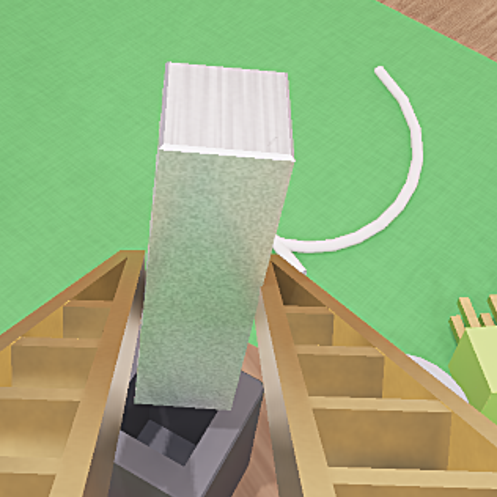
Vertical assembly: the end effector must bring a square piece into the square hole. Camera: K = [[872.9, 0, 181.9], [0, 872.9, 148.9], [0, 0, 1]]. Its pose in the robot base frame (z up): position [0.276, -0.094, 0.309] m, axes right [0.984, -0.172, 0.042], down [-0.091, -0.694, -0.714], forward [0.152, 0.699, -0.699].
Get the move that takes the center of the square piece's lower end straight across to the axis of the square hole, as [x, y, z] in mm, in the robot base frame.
[-3.3, -2.9, 0.0]
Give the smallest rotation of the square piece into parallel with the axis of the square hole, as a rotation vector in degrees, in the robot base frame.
[-1, -2, 0]
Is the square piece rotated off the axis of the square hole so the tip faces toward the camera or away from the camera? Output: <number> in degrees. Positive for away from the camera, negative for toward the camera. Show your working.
If it were straight, the square piece would be seen about 32° from end-on
It's seen about 31° from end-on
Its top leans 32 - 31 = 1° toward the camera, so its tip points away from the camera
Final answer: 1
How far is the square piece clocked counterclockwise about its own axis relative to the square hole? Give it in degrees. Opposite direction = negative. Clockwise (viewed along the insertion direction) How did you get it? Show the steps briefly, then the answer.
Across its tip, its midline runs from (140, 362) to (227, 369)
Matched to the square hole, that would run from (146, 345) to (222, 387)
So it's rolled about 28° counterclockwise
Final answer: 28
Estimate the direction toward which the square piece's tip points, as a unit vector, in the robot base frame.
[-0.04, 0.02, -1.00]
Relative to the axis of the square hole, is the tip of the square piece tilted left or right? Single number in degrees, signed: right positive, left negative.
-3
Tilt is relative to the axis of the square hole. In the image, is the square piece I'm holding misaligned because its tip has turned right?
No
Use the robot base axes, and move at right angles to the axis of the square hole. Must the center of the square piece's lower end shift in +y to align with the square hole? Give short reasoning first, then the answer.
Move right ≈ -2.5 mm, along [0.97, -0.23, 0.00]
Move away from the camera ≈ -3.6 mm, along [0.23, 0.97, 0.00]
y: -2.5 × -0.23 + -3.6 × 0.97 = -2.9 mm
Final answer: No
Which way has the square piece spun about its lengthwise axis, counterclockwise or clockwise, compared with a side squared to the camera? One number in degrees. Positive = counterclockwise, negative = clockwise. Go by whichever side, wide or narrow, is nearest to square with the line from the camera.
7
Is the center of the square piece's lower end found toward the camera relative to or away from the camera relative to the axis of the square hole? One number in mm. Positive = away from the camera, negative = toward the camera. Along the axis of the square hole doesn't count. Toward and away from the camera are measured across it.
3.6
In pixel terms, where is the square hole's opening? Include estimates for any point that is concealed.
(167, 405)
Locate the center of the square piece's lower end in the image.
(183, 365)
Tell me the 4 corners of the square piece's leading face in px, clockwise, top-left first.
(143, 325), (227, 331), (227, 408), (137, 402)
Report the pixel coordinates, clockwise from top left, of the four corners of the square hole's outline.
(151, 350), (229, 391), (184, 466), (102, 420)
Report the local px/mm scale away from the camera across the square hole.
5.1
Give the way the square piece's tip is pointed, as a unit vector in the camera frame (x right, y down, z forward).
[-0.09, 0.70, 0.70]
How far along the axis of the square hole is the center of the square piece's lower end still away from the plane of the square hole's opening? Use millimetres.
7.8 mm
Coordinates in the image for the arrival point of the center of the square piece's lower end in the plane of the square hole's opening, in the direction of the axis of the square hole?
(182, 388)
